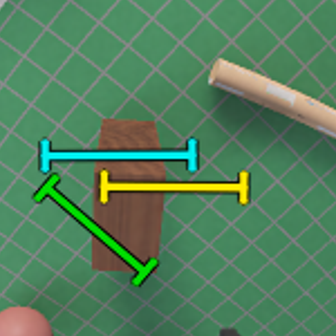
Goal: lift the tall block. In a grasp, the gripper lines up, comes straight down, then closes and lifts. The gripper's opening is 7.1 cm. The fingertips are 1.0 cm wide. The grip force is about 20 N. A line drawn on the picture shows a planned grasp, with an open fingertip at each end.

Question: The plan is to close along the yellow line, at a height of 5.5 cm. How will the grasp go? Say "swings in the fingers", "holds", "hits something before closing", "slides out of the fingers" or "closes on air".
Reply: hits something before closing
